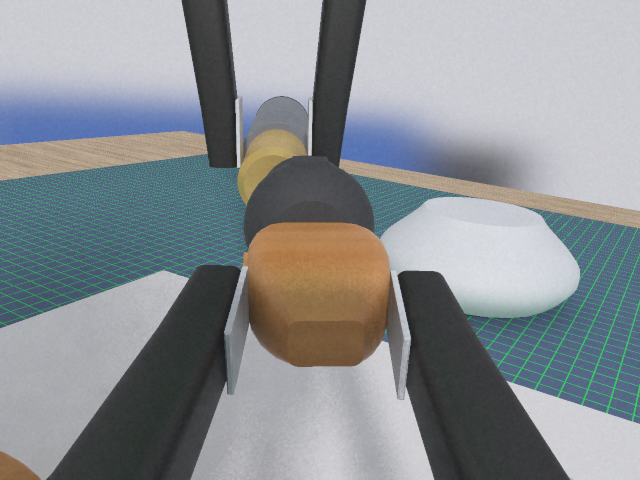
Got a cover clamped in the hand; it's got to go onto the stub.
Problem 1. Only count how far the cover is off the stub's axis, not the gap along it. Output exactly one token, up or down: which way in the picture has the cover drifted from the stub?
down

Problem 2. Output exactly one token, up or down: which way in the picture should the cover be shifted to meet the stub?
up

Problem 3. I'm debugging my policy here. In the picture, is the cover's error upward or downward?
Downward

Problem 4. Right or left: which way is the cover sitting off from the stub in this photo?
right

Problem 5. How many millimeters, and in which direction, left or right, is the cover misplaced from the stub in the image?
9 mm, right
